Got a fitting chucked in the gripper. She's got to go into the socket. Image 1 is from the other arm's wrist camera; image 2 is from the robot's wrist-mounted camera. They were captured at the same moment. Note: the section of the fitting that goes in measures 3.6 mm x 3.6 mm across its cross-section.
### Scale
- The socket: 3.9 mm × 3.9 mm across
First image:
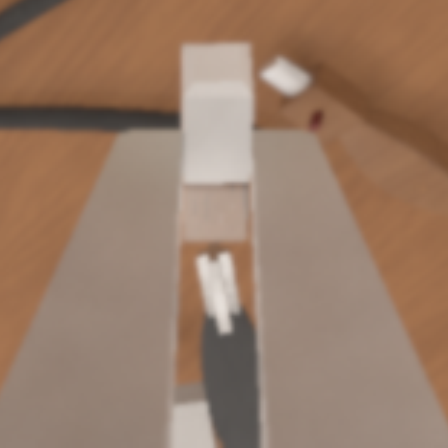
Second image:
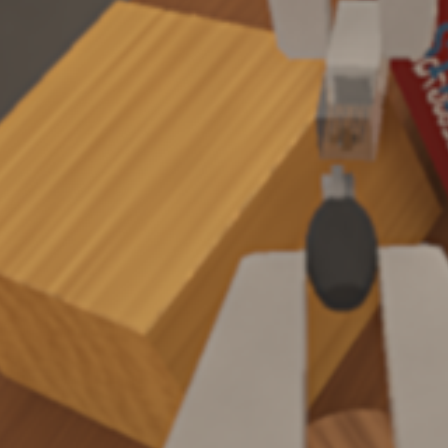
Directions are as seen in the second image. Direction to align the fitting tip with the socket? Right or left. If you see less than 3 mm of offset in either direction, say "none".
none

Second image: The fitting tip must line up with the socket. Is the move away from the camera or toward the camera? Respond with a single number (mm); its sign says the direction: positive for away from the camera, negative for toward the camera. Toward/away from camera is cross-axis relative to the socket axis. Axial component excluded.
0

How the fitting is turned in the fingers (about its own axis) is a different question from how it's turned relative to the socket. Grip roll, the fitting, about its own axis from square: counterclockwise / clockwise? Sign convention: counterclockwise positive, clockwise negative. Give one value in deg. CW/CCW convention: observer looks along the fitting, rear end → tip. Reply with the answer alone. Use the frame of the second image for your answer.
3

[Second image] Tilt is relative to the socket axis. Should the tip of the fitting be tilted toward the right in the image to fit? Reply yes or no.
yes

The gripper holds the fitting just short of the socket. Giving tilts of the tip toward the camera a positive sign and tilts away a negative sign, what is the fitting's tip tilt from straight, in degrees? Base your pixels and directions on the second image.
-22°

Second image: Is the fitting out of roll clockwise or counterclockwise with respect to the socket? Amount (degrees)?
Counterclockwise, 2°
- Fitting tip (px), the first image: (213, 251)
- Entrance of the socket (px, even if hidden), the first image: (214, 213)
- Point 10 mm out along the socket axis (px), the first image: (212, 269)
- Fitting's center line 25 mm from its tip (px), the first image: (248, 438)
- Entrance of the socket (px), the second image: (345, 139)
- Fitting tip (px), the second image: (338, 178)
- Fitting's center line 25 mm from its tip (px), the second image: (343, 281)
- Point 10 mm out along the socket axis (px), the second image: (334, 199)
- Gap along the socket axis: 7 mm
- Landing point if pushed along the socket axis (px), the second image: (345, 139)
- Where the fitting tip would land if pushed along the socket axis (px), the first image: (214, 213)
